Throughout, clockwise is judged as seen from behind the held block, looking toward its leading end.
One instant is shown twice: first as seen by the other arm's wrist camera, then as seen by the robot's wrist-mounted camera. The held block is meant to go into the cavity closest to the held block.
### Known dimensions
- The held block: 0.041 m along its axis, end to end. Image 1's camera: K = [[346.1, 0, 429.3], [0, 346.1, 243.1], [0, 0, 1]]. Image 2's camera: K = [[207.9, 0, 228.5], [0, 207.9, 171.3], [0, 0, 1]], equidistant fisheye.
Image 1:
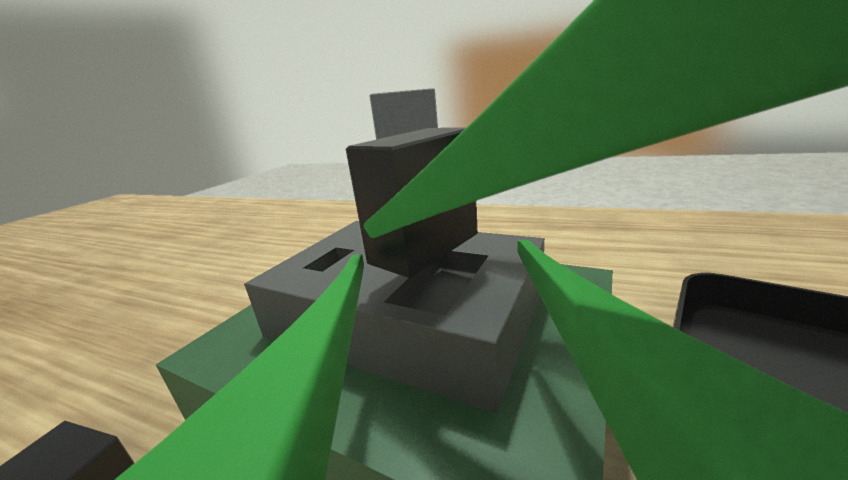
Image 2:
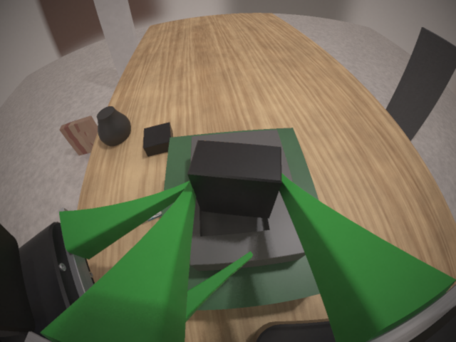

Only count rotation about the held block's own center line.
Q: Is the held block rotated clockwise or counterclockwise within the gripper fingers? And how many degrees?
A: Clockwise, 13°
